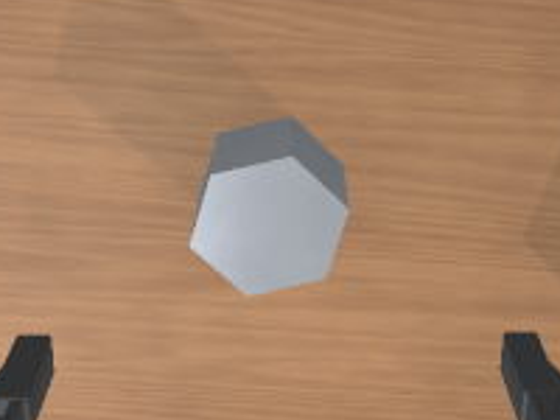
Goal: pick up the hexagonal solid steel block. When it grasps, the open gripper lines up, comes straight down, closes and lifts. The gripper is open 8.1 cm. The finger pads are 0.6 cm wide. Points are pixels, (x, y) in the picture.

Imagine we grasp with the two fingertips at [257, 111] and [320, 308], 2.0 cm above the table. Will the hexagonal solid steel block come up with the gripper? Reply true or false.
true
